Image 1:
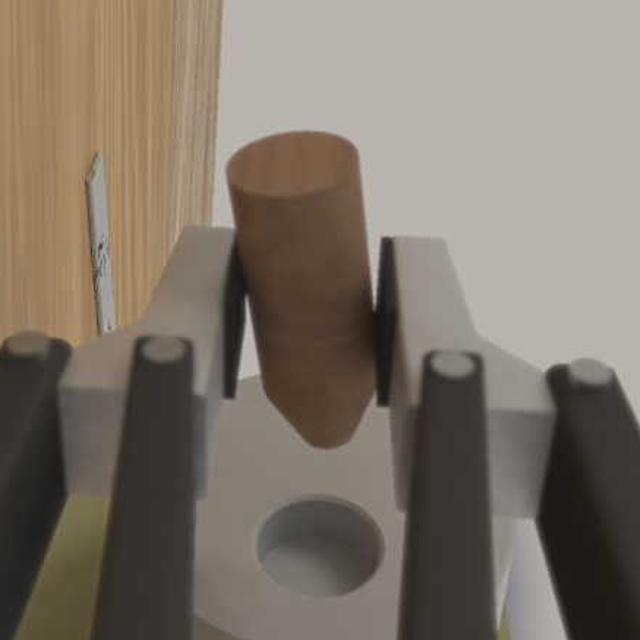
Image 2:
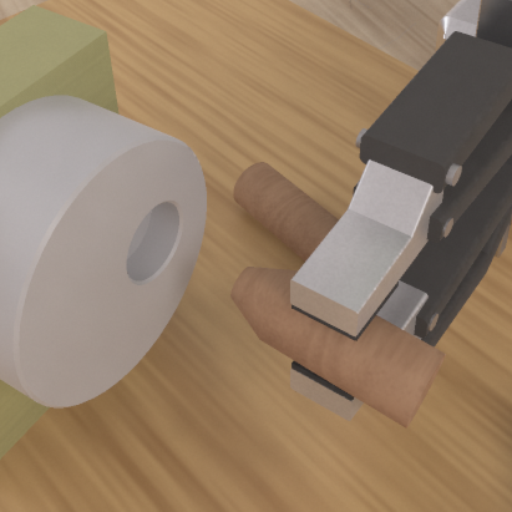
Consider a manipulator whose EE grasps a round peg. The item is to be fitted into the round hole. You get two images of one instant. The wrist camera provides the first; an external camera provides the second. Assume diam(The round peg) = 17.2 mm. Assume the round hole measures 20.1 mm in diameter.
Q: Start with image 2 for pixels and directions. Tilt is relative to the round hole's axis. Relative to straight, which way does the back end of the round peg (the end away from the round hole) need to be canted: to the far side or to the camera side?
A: Camera side
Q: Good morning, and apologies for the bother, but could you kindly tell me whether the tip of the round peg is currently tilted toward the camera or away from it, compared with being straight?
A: Toward
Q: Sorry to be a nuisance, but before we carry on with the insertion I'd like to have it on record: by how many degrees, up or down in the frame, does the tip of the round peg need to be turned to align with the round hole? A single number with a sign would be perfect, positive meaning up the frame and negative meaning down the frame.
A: -4.3°
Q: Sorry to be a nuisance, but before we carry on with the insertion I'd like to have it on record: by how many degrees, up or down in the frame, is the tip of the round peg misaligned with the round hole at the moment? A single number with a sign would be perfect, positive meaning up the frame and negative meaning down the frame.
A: +4.3°
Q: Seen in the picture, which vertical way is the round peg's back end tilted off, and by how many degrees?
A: Down, 4.3°
